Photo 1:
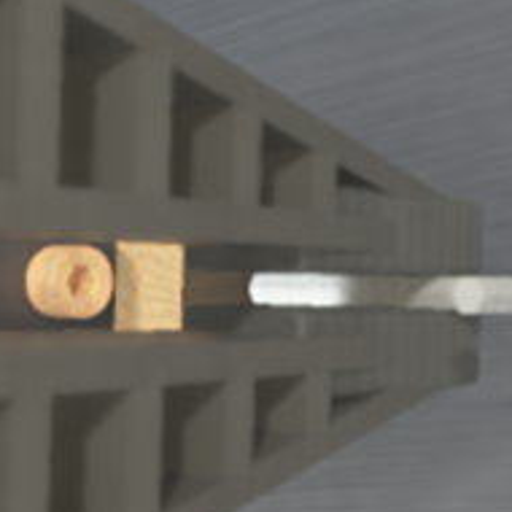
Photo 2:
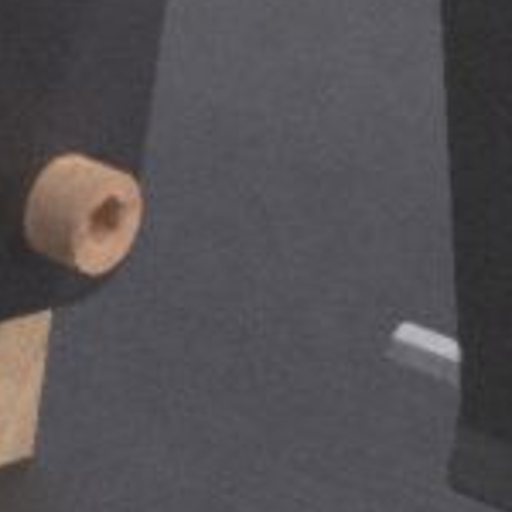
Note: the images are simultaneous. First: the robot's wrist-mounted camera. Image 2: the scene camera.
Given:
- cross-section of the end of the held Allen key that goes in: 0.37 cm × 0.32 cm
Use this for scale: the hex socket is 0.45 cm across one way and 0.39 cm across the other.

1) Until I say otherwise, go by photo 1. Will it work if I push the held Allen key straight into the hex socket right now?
Yes. It's lined up and straight, so guide it straight in.
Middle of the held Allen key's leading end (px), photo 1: [259, 288]
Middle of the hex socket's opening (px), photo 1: [83, 282]
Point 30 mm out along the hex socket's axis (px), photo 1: [253, 287]
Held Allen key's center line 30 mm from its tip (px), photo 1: [472, 293]
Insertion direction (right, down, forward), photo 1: [-0.83, -0.02, 0.55]
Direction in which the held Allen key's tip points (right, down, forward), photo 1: [-0.84, -0.01, 0.55]
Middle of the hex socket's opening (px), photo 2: [106, 223]
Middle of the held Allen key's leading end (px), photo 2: [399, 341]
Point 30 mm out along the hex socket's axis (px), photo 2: [391, 336]
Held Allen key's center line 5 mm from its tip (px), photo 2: [451, 362]
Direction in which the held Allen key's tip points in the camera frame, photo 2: [-0.72, -0.31, 0.62]
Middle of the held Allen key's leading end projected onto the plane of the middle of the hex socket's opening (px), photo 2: [106, 225]
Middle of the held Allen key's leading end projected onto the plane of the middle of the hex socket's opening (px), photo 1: [84, 282]

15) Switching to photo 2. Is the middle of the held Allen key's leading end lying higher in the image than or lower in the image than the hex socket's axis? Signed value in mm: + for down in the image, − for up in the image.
0.1
